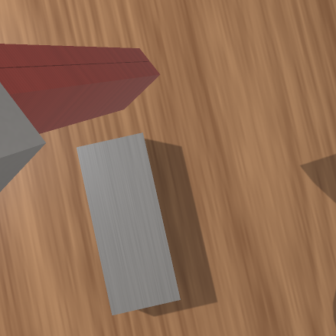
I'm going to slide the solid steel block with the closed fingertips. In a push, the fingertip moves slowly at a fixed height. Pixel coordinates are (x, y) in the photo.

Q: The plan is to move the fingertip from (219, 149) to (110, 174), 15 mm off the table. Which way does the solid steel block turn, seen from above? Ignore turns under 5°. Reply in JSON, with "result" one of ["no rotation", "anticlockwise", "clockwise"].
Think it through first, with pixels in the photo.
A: In the photo, it goes mostly left.
The center of mass is at (128, 220).
The push's line passes above the center of mass.
Pushing left, above the center of mass, turns it counterclockwise.
Answer: {"result": "anticlockwise"}
